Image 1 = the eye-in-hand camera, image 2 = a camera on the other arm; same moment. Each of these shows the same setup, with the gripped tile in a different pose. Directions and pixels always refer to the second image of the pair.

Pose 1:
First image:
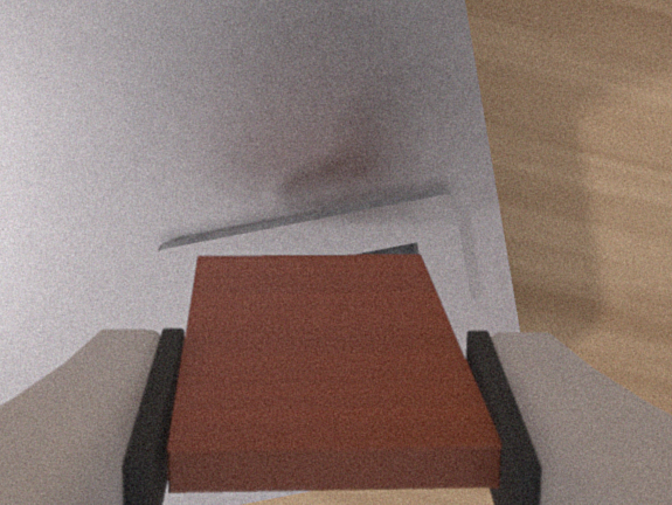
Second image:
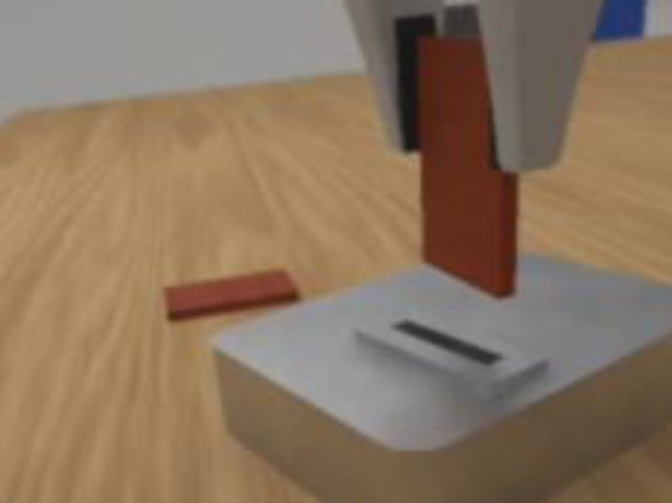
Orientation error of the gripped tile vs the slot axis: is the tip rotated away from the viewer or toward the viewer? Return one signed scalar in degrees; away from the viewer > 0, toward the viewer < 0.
+0.9

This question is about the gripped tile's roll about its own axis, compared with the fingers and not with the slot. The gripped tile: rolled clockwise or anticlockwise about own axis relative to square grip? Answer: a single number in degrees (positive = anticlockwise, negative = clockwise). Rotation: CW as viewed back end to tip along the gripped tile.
0.0

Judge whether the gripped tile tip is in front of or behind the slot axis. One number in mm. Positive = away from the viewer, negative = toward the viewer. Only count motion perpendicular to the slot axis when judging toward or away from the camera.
+4

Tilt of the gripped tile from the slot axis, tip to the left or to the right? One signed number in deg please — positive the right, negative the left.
-0.8

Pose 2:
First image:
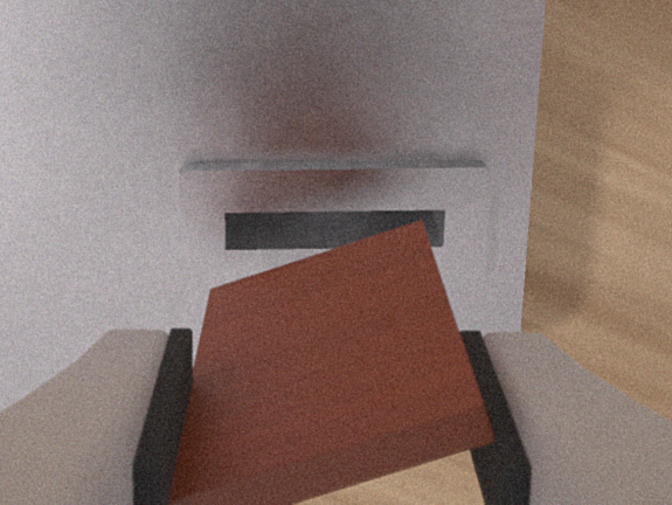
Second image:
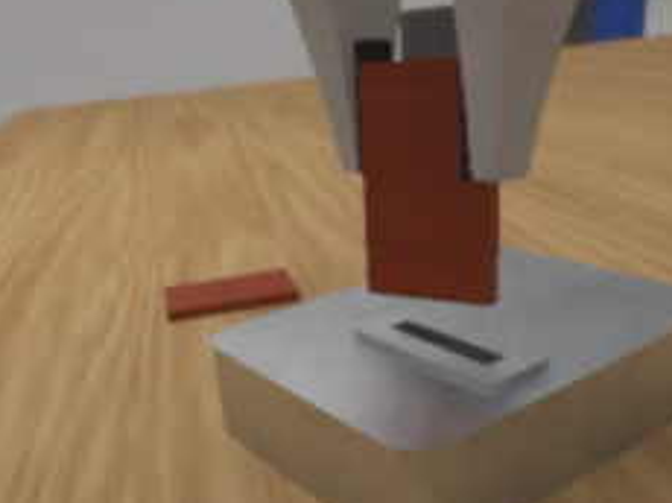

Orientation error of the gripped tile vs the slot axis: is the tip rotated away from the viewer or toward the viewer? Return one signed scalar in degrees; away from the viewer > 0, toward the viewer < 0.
-5.7

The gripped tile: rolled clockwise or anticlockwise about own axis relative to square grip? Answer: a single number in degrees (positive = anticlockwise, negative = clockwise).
+19.4

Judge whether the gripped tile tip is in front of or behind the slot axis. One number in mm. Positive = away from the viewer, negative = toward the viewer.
+1

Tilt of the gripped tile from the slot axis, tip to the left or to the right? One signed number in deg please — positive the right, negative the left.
-1.1
